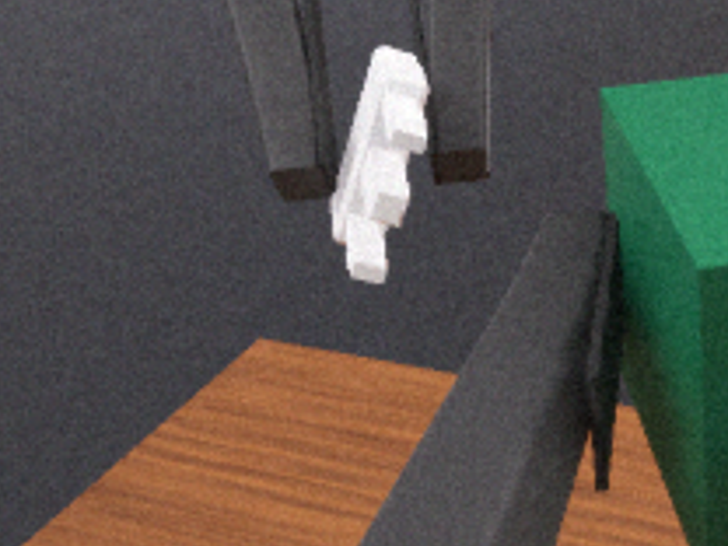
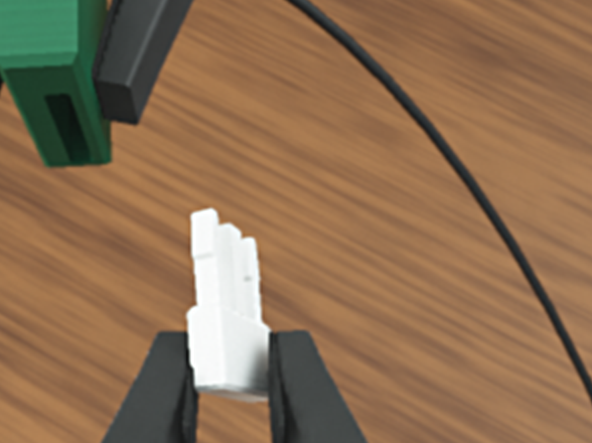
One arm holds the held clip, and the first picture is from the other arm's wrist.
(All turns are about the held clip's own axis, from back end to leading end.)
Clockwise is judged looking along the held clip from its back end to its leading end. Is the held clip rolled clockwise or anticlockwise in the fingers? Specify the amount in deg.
Anticlockwise, 24.2 degrees
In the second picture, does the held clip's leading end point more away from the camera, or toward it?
Away
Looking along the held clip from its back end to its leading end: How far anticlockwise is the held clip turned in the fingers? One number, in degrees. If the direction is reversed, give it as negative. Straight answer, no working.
+24.2
